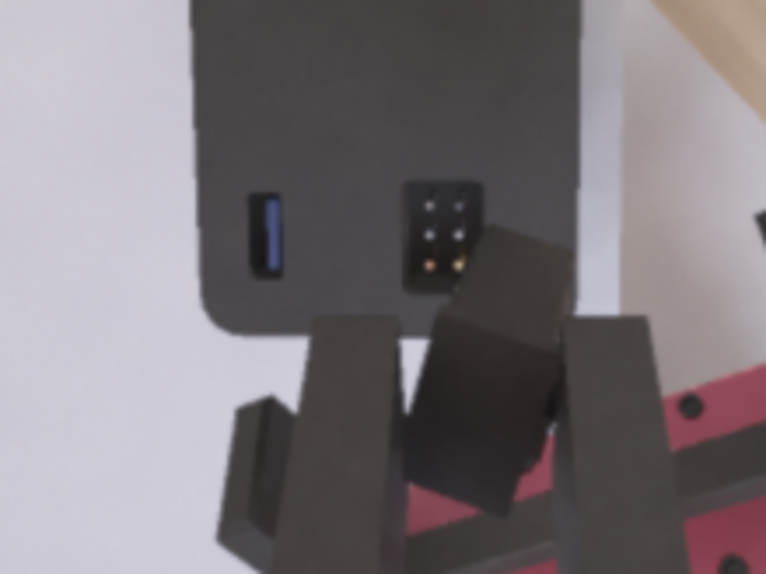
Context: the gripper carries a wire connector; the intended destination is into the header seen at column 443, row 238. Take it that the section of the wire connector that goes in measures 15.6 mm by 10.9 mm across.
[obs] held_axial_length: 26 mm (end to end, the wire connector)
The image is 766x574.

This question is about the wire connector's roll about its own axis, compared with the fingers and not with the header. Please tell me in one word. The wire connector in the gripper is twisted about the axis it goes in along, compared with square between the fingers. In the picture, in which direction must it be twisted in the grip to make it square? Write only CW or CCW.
CCW

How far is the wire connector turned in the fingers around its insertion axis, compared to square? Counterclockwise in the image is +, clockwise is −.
-16°

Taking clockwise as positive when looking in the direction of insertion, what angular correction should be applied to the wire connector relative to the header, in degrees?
-16°

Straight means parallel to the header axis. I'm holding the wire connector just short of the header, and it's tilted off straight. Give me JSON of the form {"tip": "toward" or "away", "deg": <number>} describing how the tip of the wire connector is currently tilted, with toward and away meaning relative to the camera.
{"tip": "toward", "deg": 6}

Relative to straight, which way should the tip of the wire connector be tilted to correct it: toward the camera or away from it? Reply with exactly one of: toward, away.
away

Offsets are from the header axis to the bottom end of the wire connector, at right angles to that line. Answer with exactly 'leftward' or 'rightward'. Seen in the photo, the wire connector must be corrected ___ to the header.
leftward

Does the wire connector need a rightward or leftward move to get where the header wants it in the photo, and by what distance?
Leftward, 10 mm

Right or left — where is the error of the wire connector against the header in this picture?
Right

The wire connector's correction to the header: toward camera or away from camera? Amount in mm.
Away from camera, 2 mm.

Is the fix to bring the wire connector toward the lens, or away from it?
Away from the lens, 2 mm.

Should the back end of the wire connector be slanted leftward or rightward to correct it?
It should be slanted rightward.
